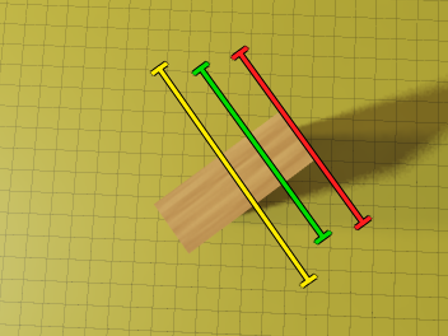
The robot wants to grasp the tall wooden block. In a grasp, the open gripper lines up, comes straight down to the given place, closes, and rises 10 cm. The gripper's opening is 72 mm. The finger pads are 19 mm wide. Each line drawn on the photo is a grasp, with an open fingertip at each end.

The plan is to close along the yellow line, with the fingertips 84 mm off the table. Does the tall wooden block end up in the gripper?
Yes
